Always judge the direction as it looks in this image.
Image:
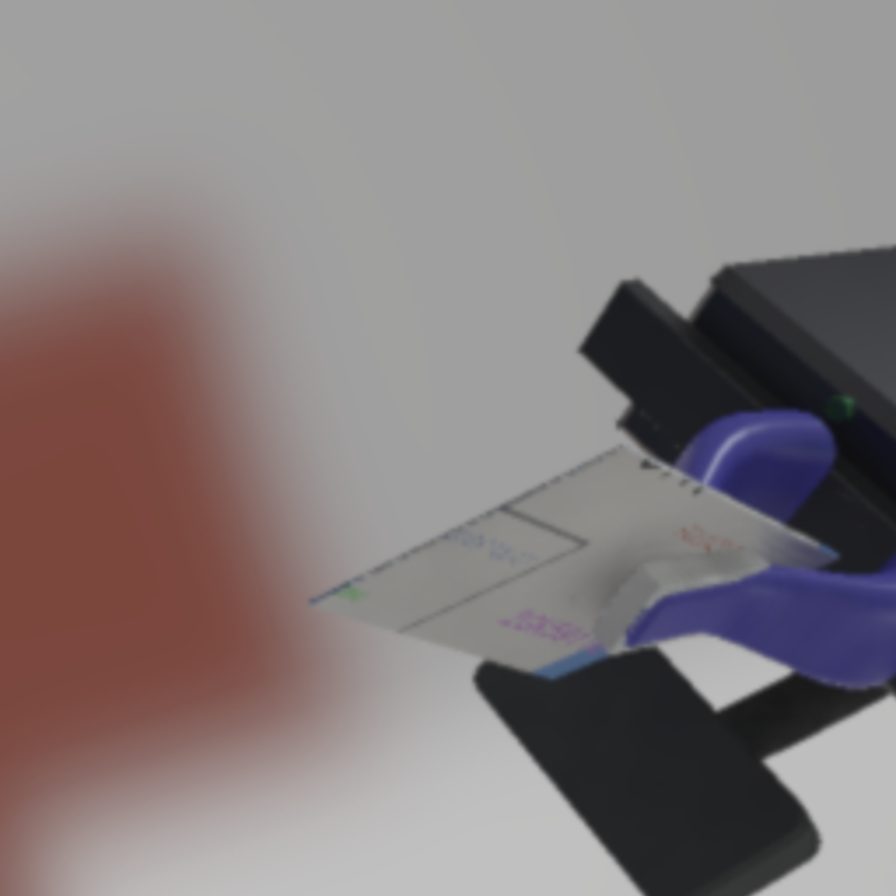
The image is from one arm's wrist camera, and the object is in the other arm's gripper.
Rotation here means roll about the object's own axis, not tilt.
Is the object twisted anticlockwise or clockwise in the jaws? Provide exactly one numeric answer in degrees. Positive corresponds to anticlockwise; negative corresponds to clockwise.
-17

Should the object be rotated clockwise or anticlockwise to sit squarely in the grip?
Anticlockwise
